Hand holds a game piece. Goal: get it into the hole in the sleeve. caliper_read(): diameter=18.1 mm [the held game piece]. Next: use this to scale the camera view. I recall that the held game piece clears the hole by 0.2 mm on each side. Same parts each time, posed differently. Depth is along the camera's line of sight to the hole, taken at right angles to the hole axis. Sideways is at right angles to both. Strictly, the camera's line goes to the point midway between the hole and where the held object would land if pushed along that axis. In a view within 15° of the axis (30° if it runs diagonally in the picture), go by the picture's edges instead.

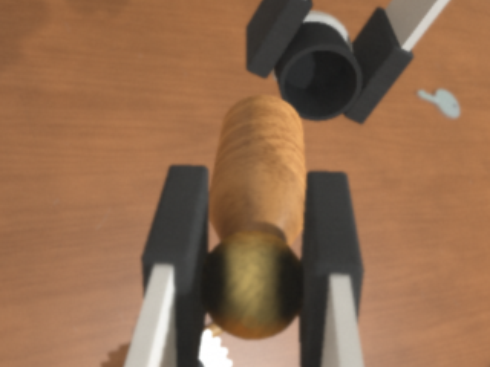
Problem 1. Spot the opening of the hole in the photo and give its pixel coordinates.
(320, 84)

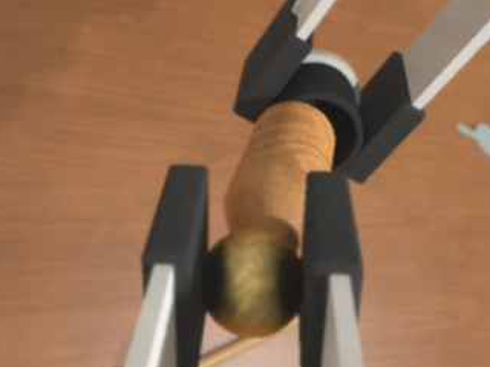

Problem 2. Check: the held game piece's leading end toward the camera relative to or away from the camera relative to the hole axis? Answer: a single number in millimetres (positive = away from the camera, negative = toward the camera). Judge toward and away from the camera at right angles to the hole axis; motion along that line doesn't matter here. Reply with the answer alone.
-1

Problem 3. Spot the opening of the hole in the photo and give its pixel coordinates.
(315, 137)

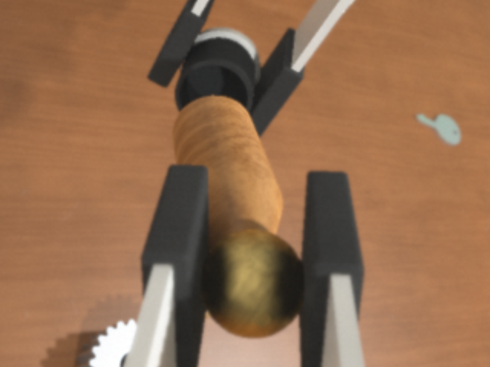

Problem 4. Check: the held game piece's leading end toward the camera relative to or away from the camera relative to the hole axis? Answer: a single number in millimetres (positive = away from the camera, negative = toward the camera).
-6

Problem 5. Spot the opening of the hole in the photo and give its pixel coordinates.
(213, 97)

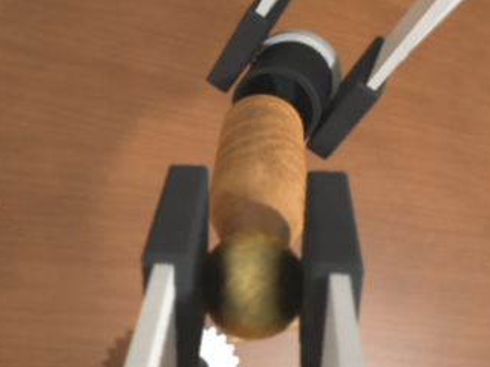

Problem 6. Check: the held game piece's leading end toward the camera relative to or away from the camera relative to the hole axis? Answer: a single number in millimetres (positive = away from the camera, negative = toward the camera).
0

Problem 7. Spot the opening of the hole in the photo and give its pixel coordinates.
(274, 109)

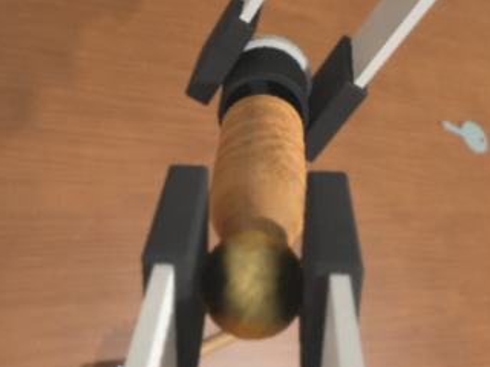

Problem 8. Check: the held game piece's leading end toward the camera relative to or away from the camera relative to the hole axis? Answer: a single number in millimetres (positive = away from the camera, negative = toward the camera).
0

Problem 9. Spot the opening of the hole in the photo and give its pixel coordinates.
(262, 116)

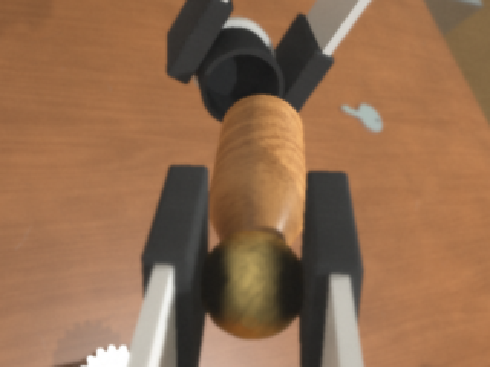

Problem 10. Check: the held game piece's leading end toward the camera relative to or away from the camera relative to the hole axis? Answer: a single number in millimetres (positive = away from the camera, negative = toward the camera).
2

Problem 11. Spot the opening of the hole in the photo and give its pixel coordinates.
(242, 89)

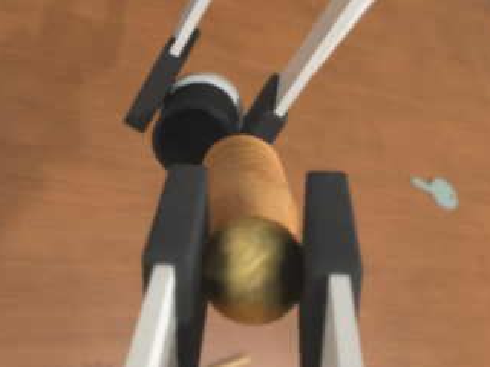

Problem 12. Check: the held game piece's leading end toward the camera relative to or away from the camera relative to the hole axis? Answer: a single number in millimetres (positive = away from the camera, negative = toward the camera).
-3

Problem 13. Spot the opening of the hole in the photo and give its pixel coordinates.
(192, 142)

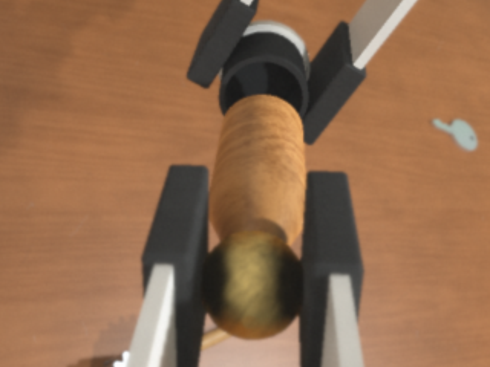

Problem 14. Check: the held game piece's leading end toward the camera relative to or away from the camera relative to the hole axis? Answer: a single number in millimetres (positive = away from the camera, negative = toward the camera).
3

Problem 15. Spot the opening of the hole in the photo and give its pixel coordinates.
(263, 98)
